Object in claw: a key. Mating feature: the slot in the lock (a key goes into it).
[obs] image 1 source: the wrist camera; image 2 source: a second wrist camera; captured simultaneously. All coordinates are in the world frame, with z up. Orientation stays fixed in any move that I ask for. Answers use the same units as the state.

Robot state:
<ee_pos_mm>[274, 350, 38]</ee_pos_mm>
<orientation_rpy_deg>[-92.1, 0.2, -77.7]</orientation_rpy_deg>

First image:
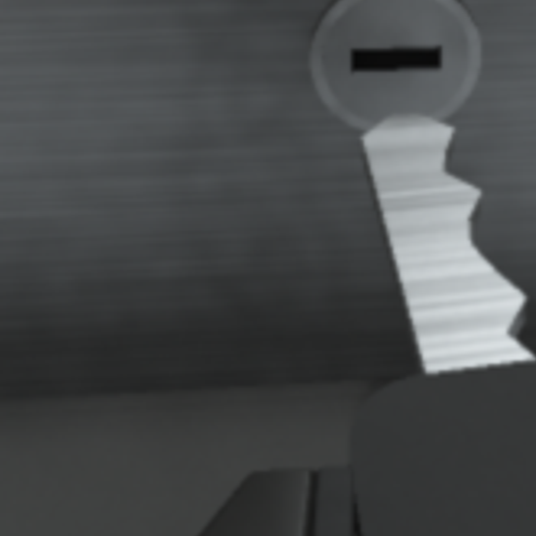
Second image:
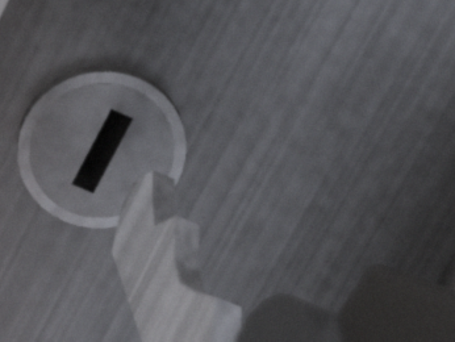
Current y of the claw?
350 mm
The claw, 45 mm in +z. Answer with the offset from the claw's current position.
[0, 0, 45]
